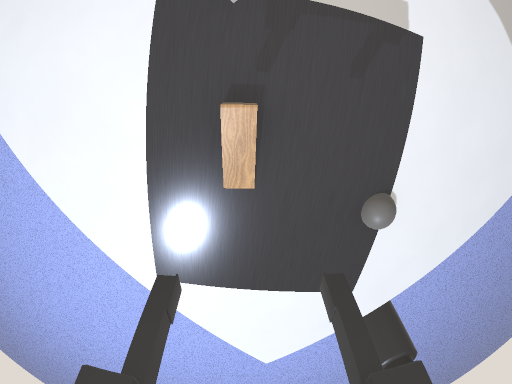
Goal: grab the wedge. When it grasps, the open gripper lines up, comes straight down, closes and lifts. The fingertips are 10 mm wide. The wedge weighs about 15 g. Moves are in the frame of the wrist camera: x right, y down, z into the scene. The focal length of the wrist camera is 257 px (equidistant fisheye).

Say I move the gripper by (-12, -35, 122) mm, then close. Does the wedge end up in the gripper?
No.
